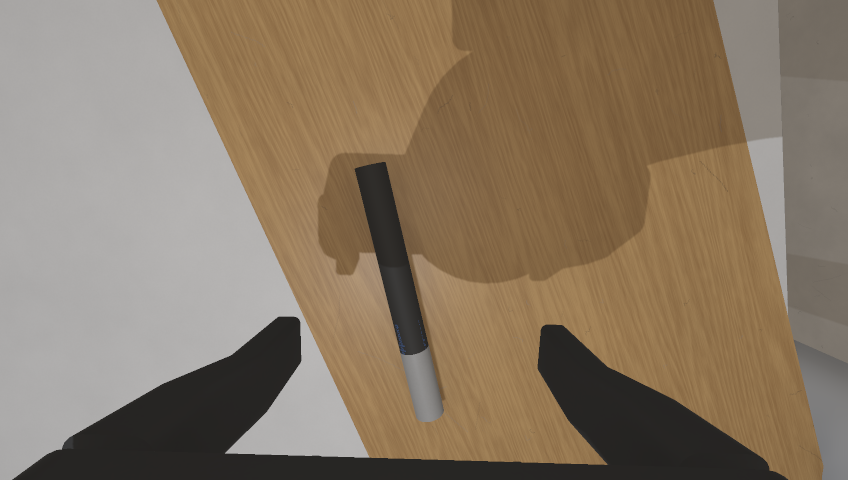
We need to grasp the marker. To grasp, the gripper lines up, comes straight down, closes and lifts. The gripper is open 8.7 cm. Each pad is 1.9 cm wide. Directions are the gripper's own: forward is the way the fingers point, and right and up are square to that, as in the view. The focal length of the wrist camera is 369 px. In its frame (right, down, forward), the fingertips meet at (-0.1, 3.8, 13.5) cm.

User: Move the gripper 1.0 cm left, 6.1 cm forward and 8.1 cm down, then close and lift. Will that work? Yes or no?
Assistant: No
